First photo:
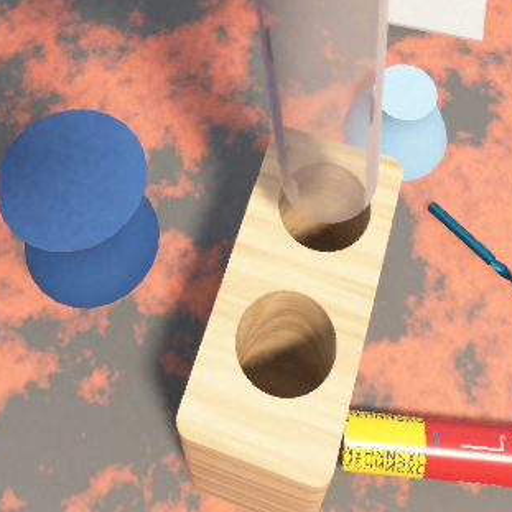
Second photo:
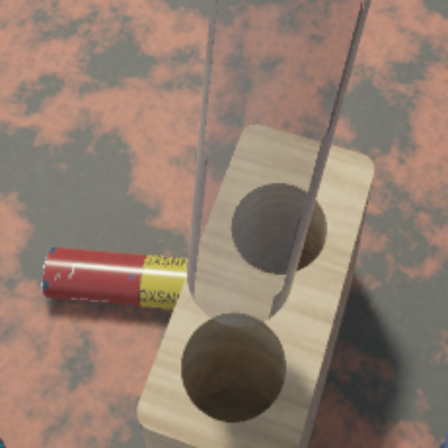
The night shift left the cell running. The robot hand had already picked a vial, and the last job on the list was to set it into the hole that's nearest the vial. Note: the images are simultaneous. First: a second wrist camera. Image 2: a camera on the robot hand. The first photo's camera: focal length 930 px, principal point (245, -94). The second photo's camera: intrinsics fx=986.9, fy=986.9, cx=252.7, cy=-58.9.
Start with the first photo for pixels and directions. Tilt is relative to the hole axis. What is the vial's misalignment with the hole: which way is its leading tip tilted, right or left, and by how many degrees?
Right, 4 degrees
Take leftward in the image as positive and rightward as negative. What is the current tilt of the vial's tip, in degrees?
-4°
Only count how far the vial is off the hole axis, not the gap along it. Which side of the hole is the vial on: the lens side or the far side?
the lens side
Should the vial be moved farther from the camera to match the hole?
Yes
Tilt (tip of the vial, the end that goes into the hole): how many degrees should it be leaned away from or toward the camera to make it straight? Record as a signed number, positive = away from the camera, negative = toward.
-3°
